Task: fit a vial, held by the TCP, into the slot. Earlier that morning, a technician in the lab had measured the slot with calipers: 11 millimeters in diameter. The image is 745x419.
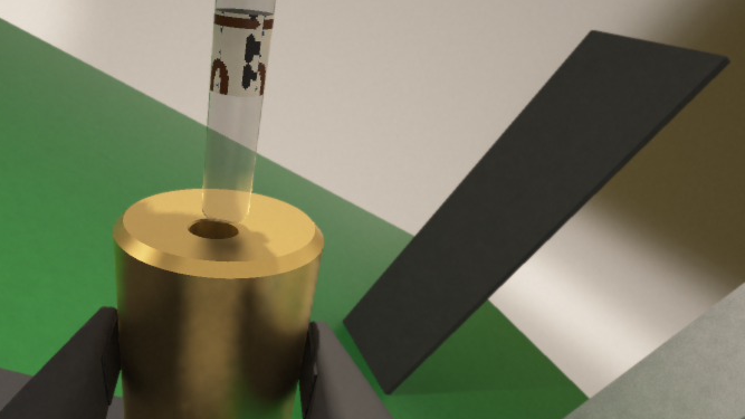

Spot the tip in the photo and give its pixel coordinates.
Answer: [224, 213]
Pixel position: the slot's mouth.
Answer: [213, 228]
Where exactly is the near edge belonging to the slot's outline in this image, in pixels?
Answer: [213, 238]
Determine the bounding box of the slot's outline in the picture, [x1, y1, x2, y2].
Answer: [189, 219, 238, 238]
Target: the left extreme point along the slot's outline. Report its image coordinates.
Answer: [189, 226]
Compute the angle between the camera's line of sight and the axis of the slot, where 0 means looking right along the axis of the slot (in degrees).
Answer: 68°
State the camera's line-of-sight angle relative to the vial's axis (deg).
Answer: 65°
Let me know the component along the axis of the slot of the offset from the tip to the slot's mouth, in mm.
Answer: 3.2 mm
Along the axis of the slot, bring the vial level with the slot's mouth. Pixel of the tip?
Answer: [223, 227]
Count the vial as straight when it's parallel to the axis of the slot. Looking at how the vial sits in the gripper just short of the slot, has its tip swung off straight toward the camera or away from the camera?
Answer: Its tip has swung 4° away from the camera.
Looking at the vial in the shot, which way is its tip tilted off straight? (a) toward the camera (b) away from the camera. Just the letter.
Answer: b
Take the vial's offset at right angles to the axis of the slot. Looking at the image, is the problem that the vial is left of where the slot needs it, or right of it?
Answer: It's right of it.
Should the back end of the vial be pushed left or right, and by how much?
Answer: Left, 2°
